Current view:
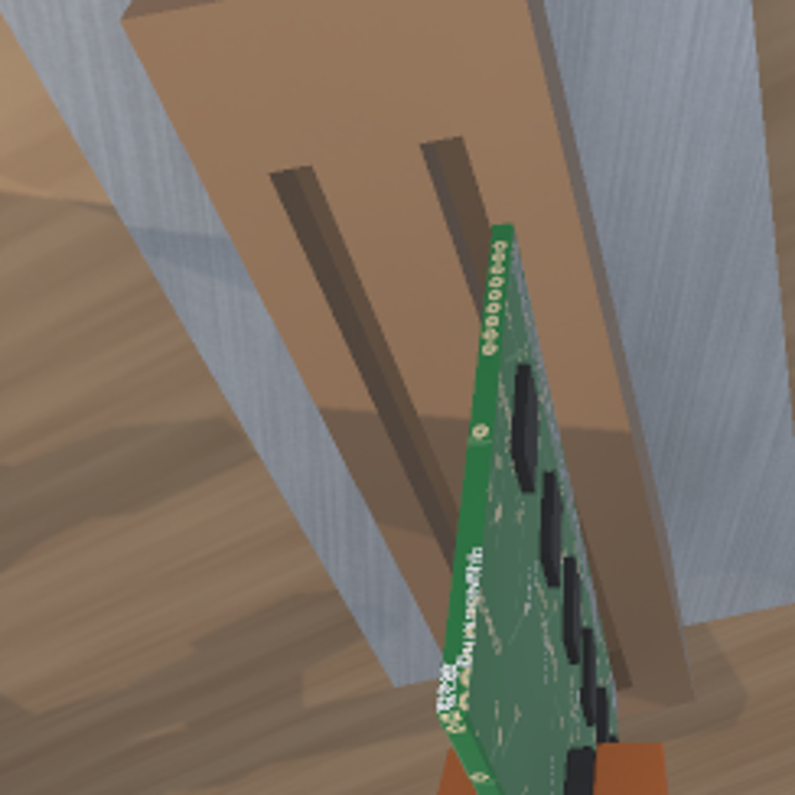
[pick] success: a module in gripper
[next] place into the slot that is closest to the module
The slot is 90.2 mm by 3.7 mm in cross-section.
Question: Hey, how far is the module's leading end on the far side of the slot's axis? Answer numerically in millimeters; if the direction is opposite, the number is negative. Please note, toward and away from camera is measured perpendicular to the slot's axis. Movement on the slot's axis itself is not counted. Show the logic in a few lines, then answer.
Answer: Leading end at (572, 524), slot at (552, 480)
Gap along the axis ≈ 5.7 mm
Pushed straight in, it lands at (569, 483)
Its miss has a component of 4.0 px to the far side
Scale that way ≈ 5.96 px/mm
Offset = 4.0 / 5.96 = 0.7 mm
So: 0.7

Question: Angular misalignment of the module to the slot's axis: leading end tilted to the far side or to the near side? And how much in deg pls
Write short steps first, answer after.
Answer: If it were straight, the module would be seen about 52° from end-on
It's seen about 58° from end-on
Its rear end leans 58 - 52 = 6° to the far side, so its leading end points to the near side
So: 6 degrees to the near side

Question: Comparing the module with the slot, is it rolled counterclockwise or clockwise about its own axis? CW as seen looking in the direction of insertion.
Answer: clockwise

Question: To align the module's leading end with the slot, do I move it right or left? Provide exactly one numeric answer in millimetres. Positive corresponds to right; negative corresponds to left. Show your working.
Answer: Leading end at (572, 524), slot at (552, 480)
Gap along the axis ≈ 5.7 mm
Pushed straight in, it lands at (569, 483)
Its miss has a component of 16.8 px right
Scale that way ≈ 9.05 px/mm
Offset = 16.8 / 9.05 = 1.9 mm
So: -1.9

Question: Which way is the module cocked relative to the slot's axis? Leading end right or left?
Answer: right

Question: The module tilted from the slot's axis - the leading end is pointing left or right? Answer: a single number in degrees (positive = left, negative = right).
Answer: -5

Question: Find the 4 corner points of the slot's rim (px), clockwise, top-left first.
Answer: (419, 146), (463, 137), (633, 686), (606, 691)

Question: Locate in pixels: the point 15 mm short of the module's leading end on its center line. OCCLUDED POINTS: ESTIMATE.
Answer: (568, 660)

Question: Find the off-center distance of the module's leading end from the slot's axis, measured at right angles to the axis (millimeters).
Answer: 2.0
